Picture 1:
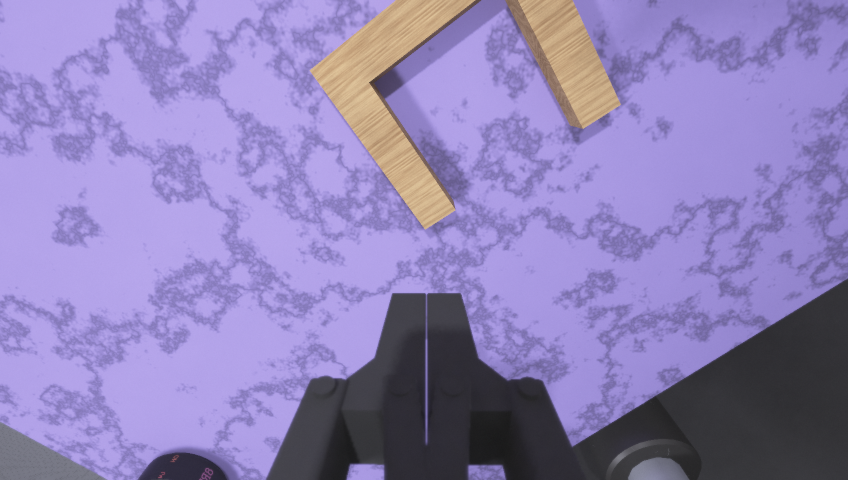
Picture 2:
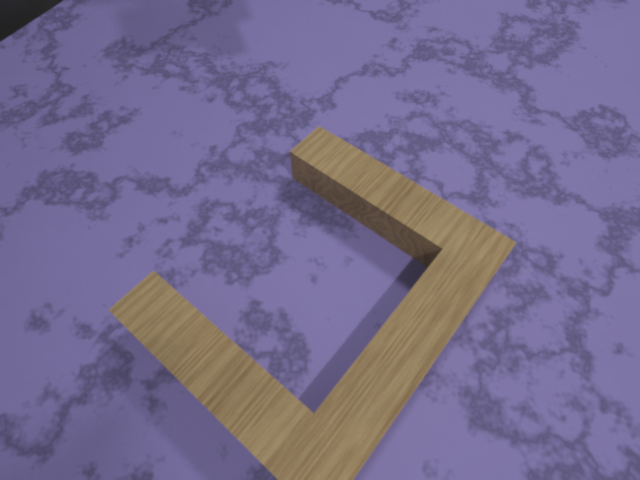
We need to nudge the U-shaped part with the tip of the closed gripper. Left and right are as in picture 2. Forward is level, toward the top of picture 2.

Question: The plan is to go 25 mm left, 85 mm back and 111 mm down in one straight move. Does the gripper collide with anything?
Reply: No
